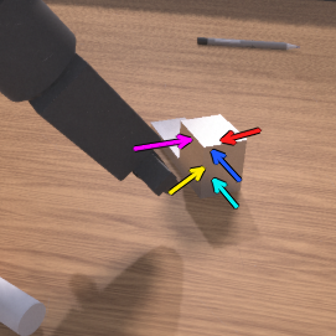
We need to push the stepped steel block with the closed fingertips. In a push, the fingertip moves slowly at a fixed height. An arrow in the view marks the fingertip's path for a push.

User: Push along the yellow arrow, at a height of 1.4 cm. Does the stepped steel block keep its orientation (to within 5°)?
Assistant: No.
